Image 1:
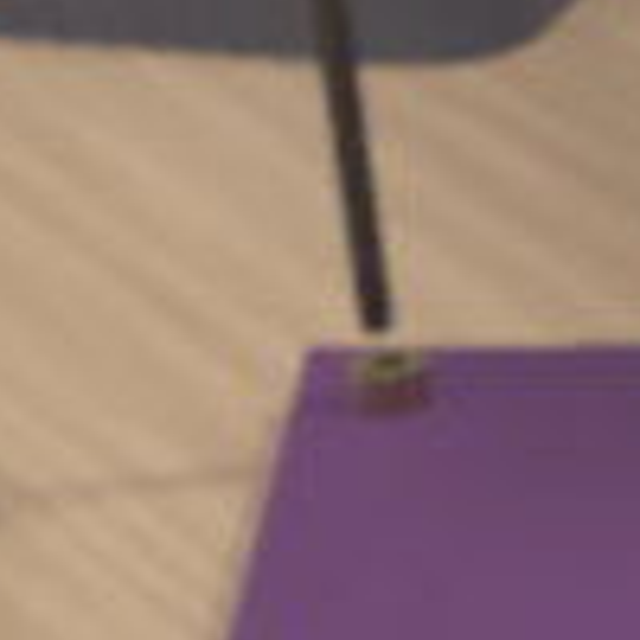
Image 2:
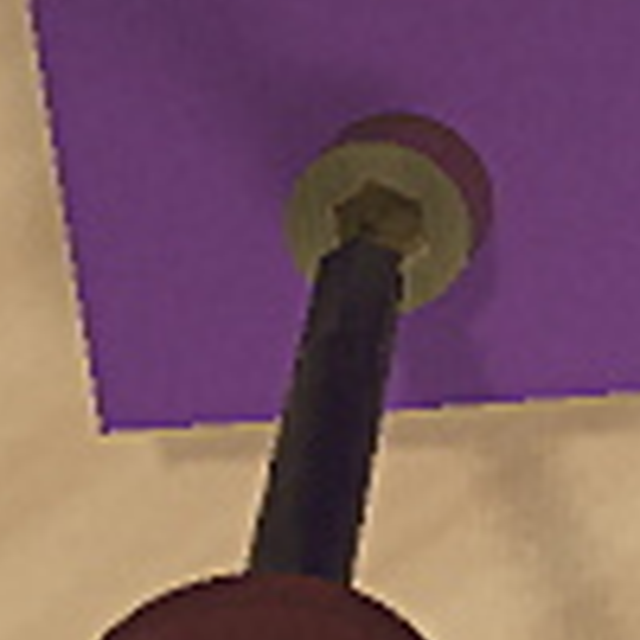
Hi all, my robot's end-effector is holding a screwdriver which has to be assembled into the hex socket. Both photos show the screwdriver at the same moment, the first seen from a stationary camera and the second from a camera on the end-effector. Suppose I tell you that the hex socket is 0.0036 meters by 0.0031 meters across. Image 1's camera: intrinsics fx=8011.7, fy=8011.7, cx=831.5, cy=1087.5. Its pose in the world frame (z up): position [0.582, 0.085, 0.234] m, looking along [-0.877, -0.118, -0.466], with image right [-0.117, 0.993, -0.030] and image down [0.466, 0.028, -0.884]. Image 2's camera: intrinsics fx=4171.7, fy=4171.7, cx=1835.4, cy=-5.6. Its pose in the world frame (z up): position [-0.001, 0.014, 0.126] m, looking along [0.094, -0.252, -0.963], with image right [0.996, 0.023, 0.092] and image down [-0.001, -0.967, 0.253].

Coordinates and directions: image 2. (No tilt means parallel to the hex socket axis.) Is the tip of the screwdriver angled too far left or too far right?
Too far left
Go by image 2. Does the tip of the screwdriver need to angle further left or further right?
Further right
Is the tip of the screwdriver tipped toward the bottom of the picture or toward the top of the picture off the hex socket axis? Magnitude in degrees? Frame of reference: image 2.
3° up
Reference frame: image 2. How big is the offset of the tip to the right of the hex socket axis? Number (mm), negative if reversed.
+0.1
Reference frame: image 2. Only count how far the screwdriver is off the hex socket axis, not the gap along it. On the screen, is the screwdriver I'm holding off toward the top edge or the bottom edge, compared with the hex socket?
bottom
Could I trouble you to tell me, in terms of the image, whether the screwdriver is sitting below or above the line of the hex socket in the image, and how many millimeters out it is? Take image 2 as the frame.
Below, 0.8 mm
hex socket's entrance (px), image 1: (388, 360)
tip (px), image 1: (377, 329)
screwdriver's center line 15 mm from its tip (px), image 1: (355, 176)
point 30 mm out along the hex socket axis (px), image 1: (368, 27)
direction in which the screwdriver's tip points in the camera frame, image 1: [0.09, 0.80, 0.60]
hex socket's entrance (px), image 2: (377, 228)
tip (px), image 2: (362, 273)
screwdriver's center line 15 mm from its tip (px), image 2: (329, 430)
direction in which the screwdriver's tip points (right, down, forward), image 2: [-0.25, -0.29, 0.92]
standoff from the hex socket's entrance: 2.9 mm
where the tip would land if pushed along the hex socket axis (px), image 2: (381, 248)
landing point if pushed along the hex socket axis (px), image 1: (379, 361)
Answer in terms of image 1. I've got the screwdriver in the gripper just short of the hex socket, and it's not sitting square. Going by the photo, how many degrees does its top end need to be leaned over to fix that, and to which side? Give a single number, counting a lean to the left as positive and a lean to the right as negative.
-4°
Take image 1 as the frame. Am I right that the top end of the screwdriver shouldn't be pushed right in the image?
No
